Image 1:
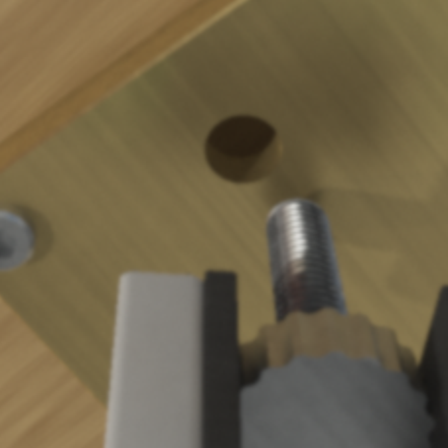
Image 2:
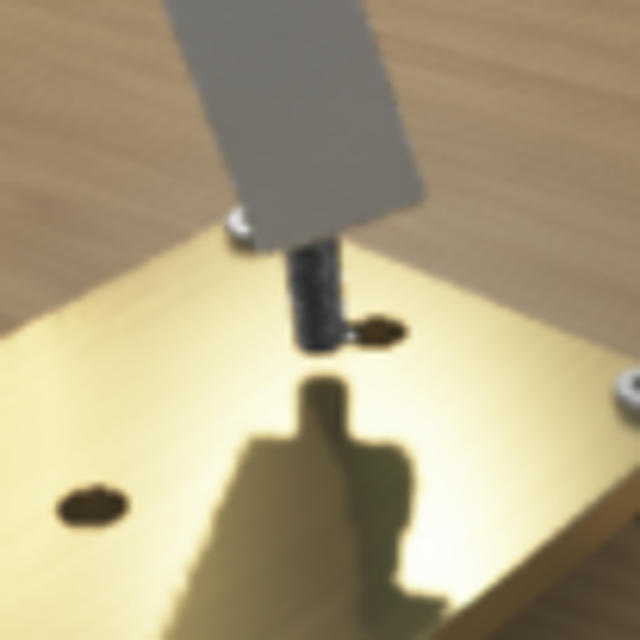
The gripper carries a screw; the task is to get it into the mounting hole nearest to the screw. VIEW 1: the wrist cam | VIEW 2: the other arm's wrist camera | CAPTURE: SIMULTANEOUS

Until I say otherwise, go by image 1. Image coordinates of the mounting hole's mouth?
[242, 149]
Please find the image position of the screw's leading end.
[297, 224]
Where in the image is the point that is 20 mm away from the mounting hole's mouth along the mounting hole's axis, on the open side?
[254, 267]
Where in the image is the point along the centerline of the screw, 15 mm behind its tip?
[313, 327]
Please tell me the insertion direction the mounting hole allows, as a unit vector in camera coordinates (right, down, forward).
[0.07, -0.36, 0.93]
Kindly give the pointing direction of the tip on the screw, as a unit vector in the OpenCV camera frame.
[0.07, -0.40, 0.91]
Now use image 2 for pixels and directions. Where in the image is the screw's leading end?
[321, 344]
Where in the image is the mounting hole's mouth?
[375, 333]
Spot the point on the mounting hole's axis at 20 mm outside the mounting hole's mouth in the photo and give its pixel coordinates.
[367, 159]
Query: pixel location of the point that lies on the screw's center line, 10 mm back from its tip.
[311, 257]
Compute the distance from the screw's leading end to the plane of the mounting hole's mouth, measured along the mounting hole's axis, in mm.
2.8
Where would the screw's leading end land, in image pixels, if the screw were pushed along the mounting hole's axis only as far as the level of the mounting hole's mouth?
[322, 367]
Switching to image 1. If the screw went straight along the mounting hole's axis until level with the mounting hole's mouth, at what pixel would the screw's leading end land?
[294, 209]
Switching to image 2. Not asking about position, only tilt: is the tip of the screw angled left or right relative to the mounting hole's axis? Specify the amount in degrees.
2 degrees right
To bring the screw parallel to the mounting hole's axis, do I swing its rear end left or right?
right
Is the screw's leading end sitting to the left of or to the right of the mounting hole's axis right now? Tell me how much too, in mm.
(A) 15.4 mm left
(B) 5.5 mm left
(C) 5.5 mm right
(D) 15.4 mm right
B
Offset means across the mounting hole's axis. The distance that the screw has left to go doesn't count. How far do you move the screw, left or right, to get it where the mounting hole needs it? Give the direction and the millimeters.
5.5 mm right
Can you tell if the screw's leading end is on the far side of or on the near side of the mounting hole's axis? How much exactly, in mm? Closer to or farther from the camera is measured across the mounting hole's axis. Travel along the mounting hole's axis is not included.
5.9 mm to the near side
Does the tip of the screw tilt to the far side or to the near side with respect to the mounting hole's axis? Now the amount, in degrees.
0 degrees
